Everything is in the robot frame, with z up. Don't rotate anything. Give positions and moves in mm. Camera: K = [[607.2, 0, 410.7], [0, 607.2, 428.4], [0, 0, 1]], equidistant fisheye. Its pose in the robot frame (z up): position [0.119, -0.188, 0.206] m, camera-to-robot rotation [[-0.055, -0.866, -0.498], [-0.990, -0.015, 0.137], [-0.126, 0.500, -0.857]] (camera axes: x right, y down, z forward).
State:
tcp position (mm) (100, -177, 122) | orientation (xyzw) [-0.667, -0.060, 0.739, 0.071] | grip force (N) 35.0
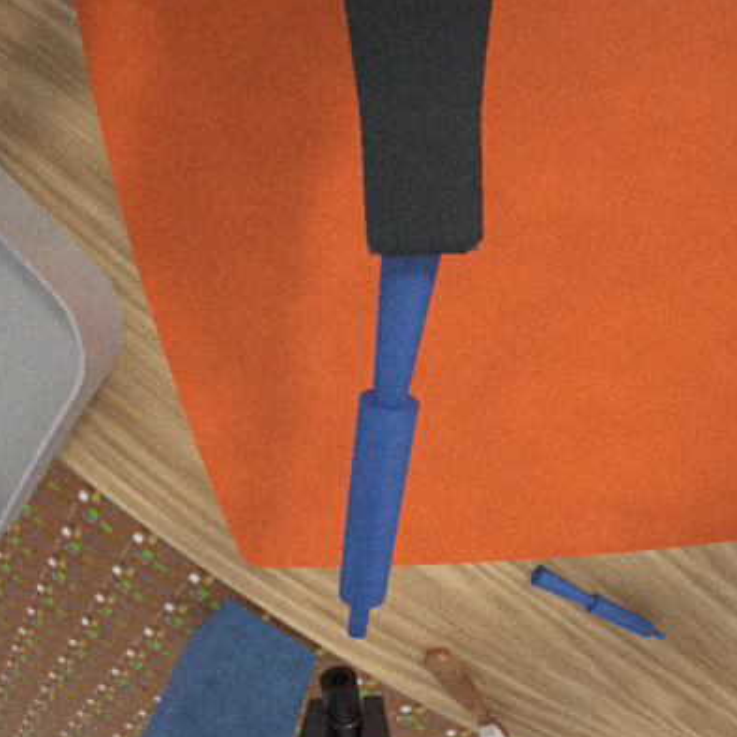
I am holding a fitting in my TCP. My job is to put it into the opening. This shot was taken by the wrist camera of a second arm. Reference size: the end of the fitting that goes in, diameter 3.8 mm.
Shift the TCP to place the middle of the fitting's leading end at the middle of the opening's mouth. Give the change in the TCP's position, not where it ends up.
(-11, 5, 3)
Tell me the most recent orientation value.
[-0.667, -0.060, 0.739, 0.071]
